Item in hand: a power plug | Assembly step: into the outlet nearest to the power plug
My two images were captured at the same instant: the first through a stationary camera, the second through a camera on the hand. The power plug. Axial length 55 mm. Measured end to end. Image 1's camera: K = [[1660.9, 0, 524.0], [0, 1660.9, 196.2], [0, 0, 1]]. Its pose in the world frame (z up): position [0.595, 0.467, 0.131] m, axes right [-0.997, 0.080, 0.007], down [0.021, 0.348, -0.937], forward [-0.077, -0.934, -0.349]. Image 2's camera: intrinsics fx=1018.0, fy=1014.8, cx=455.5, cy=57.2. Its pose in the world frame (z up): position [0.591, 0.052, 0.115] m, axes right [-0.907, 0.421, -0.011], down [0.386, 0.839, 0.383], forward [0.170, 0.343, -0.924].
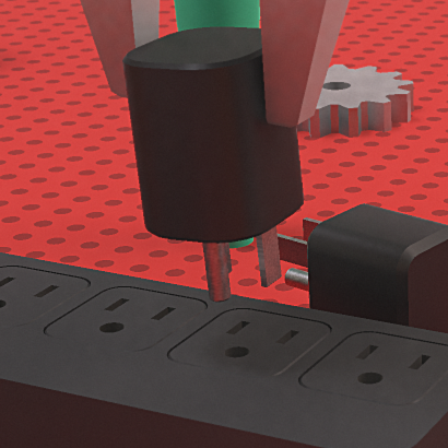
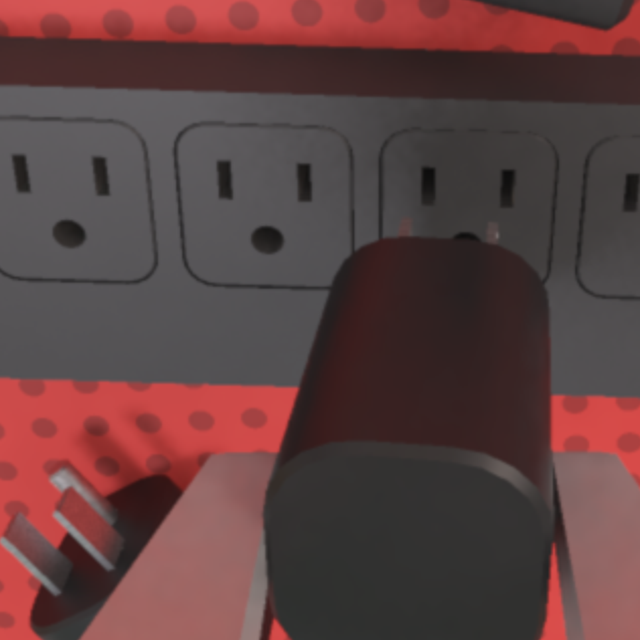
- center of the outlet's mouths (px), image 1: (250, 341)
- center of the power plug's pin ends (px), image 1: (234, 288)
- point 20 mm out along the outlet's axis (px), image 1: (246, 257)
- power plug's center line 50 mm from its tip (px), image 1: (208, 66)
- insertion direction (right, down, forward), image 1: [-0.01, 0.94, 0.35]
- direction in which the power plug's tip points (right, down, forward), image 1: [0.05, 0.94, 0.33]
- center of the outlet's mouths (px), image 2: (466, 215)
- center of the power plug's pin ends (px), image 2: (449, 265)
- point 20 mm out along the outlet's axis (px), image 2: (466, 288)
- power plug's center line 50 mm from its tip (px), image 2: (411, 536)
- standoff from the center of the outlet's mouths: 12.8 mm
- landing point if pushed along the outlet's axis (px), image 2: (450, 221)
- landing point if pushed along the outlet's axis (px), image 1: (237, 341)

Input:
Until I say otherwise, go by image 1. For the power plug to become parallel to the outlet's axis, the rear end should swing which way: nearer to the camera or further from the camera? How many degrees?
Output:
nearer, 1.9°

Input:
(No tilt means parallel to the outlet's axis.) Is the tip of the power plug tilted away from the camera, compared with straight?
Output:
No

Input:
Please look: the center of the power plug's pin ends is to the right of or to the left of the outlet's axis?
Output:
left

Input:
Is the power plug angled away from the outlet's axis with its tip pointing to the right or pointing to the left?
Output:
right

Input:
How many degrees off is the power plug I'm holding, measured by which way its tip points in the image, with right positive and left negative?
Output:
3.1°
